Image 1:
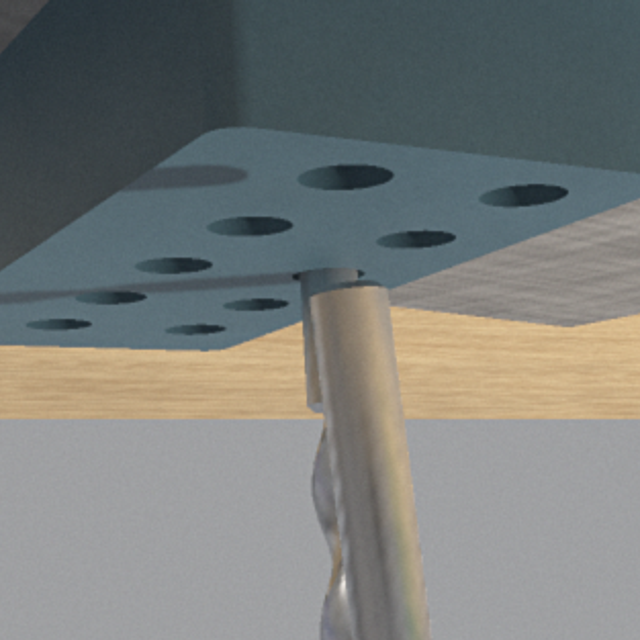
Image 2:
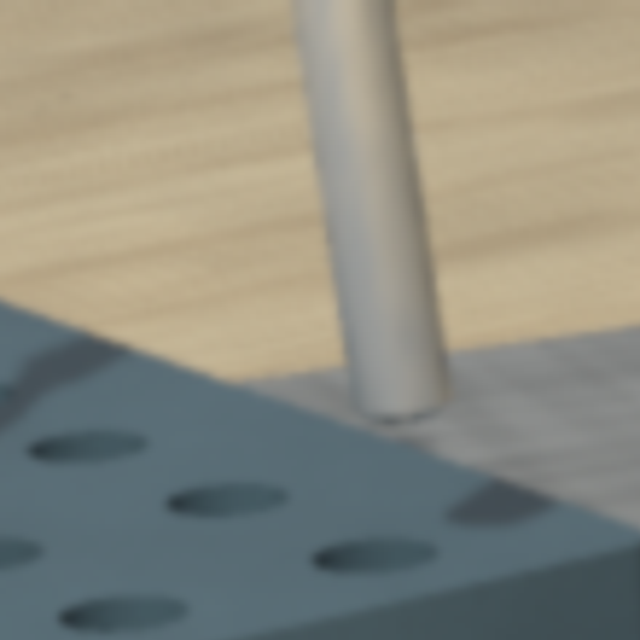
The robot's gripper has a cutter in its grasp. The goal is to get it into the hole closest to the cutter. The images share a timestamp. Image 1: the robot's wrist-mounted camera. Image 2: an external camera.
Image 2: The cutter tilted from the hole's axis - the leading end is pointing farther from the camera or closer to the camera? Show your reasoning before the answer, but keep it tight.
If it were straight, the cutter would be seen about 75° from end-on
It's seen about 73° from end-on
Its back end leans 75 - 73 = 2° closer to the camera, so its leading end points farther from the camera
Final answer: farther
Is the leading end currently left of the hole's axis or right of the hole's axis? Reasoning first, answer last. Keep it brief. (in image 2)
Leading end at [404, 410], hole at [375, 556]
Gap along the axis ≈ 11.9 mm
Pushed straight in, it lands at [418, 558]
Its miss has a component of 42.6 px right
Scale that way ≈ 12.82 px/mm
Offset = 42.6 / 12.82 = 3.3 mm
Final answer: right
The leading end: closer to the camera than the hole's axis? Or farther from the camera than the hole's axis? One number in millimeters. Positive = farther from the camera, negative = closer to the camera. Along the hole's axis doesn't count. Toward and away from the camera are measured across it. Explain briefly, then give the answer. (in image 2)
Image 2: leading end at [404, 410], hole at [375, 556]
Image 1: leading end at [347, 286], hole at [345, 177]
Let g be the gap along the axis, d the offset away from image 2's camera, and s the offset to the right in image 2
s ≈ 3.3 mm
In image 2 it looks 11.1 mm out along the axis: 0.96 g + 0.27 d = 11.1
In image 1 it looks -0.4 mm across the axis (right is positive): -0.87 d - 0.49 s = -0.4
Solving: g = 12.0 mm, d = -1.4 mm
Final answer: -1.4
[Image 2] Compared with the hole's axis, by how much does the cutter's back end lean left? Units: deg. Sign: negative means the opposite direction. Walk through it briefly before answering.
Leading end at [404, 410]
30 mm back along its center line: [347, 34]
If it were straight, that would be at [369, 27]
The difference has a component of 22.6 px left
At about 13.25 px/mm, that's 22.6 / 13.25 = 1.7 mm
Its back end leans asin(1.7 / 30) = 3° that way, so its leading end points right
Final answer: 3
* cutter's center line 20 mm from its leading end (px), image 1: [372, 485]
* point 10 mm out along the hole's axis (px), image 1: [351, 274]
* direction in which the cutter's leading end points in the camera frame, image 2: [0.07, 0.89, 0.46]
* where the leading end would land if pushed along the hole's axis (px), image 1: [340, 168]
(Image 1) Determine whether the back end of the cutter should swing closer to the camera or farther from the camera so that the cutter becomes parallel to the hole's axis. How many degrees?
1° closer
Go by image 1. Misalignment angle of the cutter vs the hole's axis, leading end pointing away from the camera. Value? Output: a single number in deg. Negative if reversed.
-1
